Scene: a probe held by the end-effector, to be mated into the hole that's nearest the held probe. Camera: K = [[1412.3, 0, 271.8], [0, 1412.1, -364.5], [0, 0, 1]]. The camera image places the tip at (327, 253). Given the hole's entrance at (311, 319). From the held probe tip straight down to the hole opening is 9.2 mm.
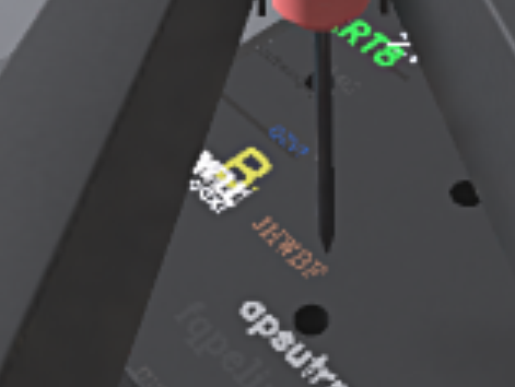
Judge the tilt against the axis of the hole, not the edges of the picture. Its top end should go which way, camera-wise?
Toward the camera.
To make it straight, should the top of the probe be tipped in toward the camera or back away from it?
It should be tipped 7 degrees in toward the camera.
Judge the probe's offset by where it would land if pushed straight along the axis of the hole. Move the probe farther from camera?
No
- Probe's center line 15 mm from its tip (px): (324, 135)
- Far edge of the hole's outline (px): (311, 304)
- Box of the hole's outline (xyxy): [293, 304, 329, 336]
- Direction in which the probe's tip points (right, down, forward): [0.03, 0.95, 0.32]
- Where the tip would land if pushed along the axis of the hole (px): (327, 313)
